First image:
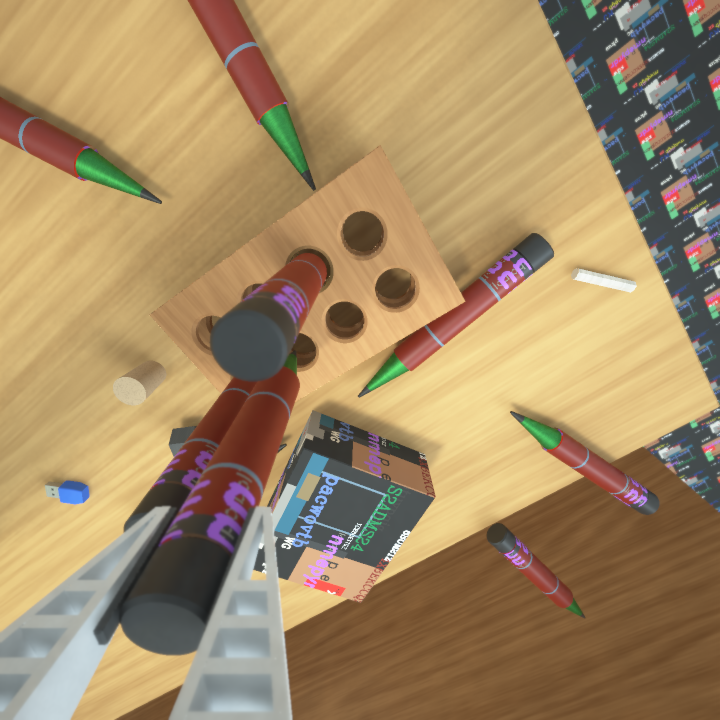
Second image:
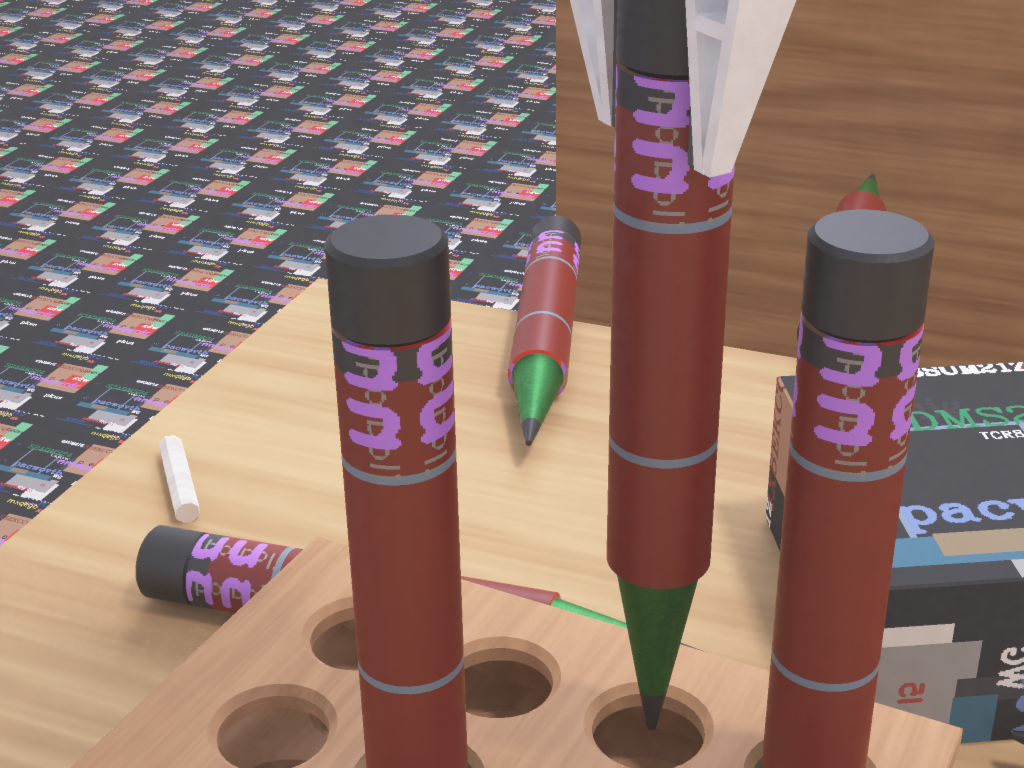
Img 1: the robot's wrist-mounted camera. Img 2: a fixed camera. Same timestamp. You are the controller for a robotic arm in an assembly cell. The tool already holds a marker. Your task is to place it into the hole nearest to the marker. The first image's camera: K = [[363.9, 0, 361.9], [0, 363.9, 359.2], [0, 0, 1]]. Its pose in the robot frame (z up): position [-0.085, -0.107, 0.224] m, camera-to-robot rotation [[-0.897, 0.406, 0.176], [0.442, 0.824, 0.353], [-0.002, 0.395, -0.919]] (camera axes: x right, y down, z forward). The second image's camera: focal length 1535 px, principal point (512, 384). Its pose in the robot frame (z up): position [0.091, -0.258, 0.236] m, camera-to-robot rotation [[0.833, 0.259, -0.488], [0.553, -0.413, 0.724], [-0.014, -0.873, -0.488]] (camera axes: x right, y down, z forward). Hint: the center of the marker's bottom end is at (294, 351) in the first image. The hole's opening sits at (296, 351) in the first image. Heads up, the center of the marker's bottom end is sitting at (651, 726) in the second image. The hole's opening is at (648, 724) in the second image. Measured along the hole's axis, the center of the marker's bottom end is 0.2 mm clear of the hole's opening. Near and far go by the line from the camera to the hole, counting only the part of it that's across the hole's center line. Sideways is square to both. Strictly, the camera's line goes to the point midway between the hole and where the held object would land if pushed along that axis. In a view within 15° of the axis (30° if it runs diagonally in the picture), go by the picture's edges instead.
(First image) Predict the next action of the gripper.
It's lined up and straight, so slide it straight in.
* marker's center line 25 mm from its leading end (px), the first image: (286, 370)
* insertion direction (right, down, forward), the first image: [0.00, -0.39, 0.92]
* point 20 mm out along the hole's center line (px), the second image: (651, 643)
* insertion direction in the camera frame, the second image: [0.01, 0.87, 0.49]
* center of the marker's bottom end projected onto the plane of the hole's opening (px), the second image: (651, 727)
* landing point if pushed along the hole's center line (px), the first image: (294, 351)

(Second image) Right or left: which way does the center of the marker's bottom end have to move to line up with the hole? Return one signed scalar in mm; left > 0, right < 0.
0.6
